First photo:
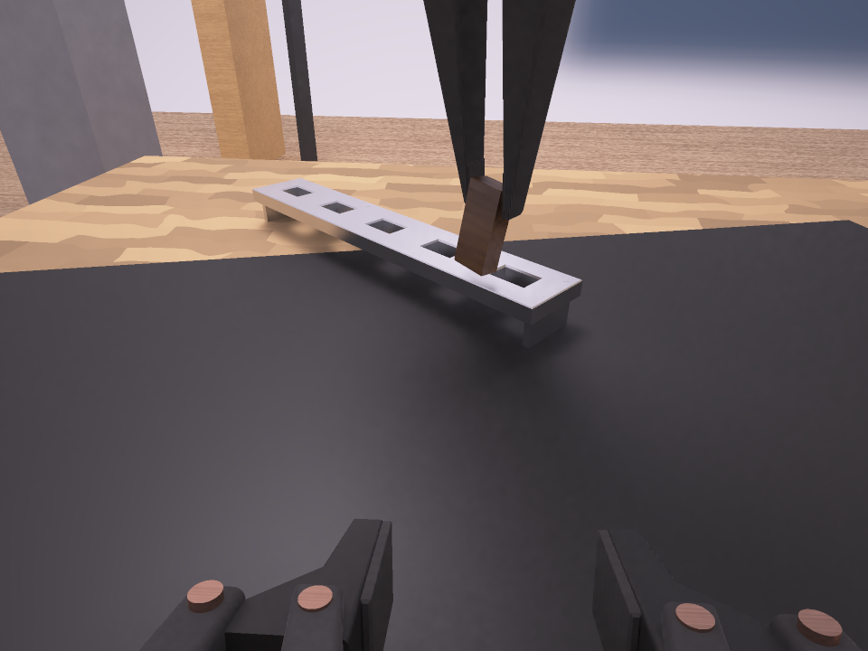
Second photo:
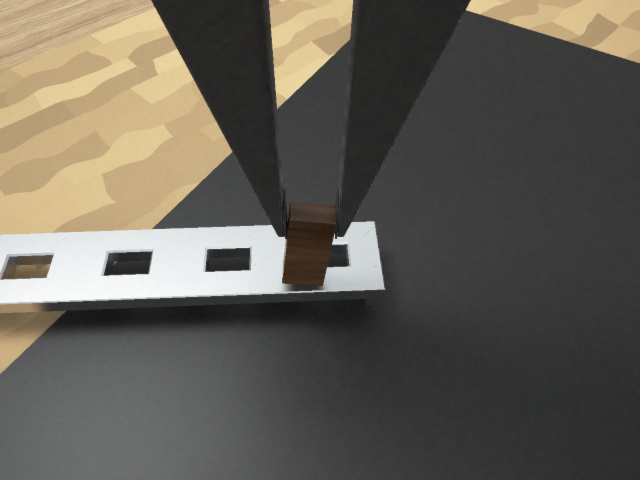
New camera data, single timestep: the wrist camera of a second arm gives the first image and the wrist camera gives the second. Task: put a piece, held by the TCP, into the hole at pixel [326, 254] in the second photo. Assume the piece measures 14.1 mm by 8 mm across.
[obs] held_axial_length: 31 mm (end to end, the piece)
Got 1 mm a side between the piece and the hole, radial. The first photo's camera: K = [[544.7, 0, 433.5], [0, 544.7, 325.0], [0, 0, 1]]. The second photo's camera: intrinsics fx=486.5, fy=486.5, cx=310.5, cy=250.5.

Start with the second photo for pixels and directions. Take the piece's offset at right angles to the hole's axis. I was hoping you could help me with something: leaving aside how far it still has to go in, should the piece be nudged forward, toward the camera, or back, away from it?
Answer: back
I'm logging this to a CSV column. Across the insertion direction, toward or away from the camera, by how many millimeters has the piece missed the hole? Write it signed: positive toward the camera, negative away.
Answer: 12
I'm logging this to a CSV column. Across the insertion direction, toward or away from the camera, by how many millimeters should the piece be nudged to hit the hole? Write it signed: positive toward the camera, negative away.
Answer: -12
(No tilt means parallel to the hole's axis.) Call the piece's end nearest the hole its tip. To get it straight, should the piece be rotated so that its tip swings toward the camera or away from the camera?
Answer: Away from the camera
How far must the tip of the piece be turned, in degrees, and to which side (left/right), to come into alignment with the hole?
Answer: 7 degrees, right
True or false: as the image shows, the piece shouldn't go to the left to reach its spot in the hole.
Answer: True
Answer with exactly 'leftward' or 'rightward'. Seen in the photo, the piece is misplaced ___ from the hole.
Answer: leftward
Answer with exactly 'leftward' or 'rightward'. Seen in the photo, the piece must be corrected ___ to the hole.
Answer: rightward
